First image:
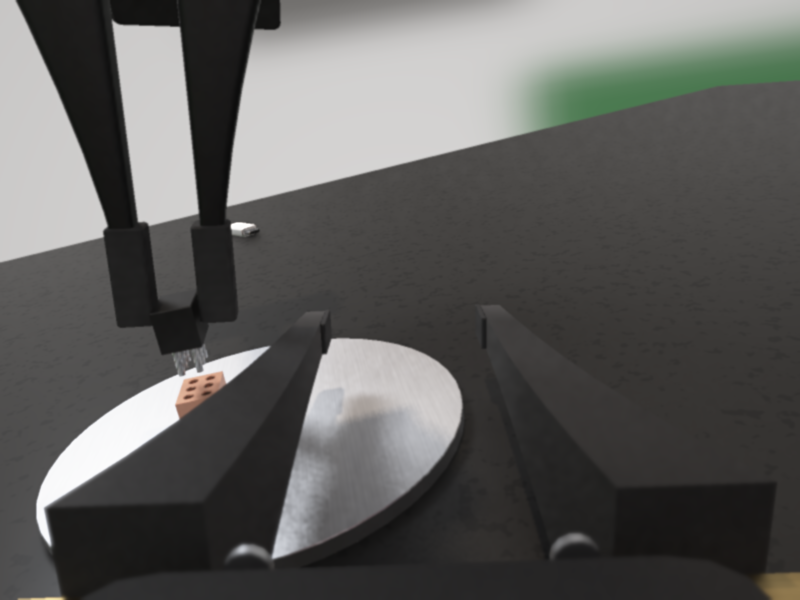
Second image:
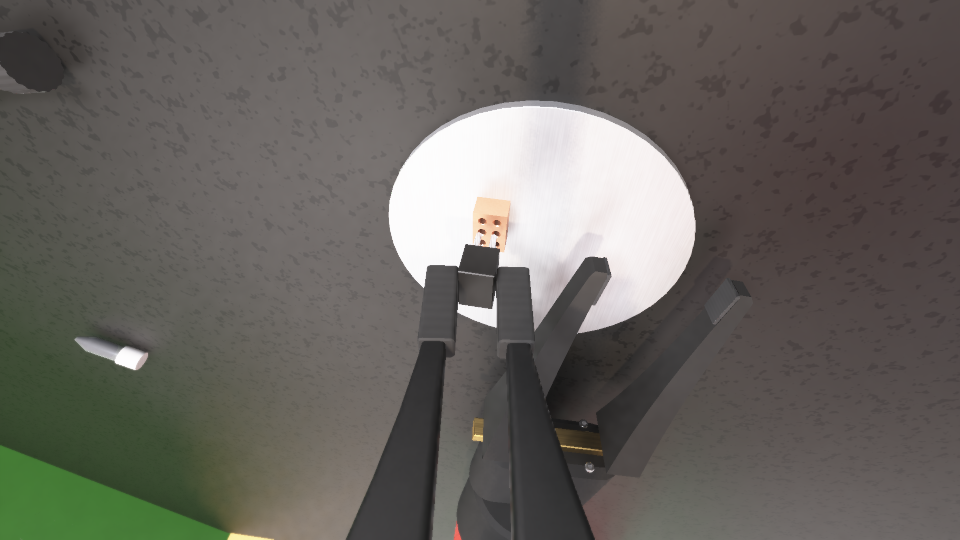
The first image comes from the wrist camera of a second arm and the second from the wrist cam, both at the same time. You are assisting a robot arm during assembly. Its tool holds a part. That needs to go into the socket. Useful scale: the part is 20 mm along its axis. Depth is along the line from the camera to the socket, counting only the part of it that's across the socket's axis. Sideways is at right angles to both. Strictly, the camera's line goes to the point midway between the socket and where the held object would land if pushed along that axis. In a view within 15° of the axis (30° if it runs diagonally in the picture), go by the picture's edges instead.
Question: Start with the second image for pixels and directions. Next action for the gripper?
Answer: It's lined up and straight, so guide it straight in.

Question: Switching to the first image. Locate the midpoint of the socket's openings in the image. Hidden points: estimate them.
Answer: (199, 386)

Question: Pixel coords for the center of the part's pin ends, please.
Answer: (193, 366)

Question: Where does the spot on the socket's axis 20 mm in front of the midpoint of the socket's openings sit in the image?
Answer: (181, 324)

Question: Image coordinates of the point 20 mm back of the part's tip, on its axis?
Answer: (175, 302)

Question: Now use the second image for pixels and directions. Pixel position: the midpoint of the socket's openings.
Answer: (489, 233)

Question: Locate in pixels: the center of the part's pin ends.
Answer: (486, 246)

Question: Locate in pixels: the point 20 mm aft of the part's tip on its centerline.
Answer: (475, 290)

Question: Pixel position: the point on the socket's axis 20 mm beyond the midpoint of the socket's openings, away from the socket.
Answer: (479, 274)

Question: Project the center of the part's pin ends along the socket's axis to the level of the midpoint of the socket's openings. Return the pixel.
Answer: (489, 233)

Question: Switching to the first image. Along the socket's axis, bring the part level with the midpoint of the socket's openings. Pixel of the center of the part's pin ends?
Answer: (200, 386)
